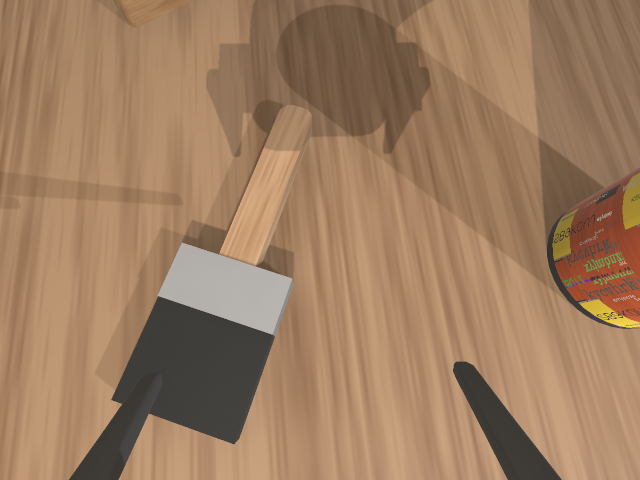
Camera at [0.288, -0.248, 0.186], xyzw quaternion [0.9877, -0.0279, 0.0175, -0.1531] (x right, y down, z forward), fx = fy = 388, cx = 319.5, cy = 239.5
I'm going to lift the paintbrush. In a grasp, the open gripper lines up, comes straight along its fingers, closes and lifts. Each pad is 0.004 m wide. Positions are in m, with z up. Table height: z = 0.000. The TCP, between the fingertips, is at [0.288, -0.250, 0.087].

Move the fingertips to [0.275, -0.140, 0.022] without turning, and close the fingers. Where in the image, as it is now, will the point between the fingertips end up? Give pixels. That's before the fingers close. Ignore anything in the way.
[269, 131]

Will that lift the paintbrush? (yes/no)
no

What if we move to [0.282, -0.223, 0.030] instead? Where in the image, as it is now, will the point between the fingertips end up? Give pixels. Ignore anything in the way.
[289, 299]

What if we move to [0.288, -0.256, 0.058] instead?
[310, 390]

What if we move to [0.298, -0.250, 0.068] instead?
[342, 369]

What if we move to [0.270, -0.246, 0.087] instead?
[234, 358]

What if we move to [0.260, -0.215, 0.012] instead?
[242, 290]

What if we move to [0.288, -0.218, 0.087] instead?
[303, 245]

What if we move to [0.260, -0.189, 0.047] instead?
[226, 206]

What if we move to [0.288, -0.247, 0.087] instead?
[308, 357]
